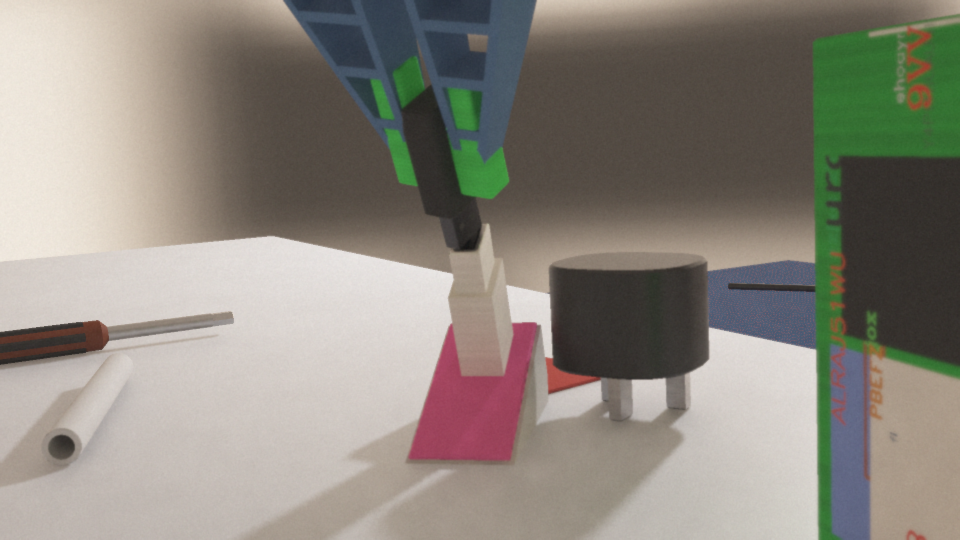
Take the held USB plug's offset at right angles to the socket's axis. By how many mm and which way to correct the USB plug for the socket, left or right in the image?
1.2 mm right
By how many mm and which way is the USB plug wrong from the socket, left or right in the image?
1.2 mm left
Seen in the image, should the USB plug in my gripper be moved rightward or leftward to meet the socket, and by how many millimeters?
Rightward, 1.2 mm
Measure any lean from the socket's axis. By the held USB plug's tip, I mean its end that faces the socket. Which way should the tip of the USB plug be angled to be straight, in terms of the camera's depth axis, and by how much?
Toward the camera, 3°
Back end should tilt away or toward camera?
away
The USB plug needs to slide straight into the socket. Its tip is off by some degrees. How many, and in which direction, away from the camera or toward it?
3 degrees, away from the camera.
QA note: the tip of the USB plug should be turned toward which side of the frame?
Left
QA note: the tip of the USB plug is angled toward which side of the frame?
Right
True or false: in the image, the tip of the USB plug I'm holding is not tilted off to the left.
True
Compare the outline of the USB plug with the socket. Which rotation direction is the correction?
Counterclockwise
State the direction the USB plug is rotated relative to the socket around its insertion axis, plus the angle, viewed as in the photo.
clockwise, 24°
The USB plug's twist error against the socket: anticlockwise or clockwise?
The twist error is clockwise.
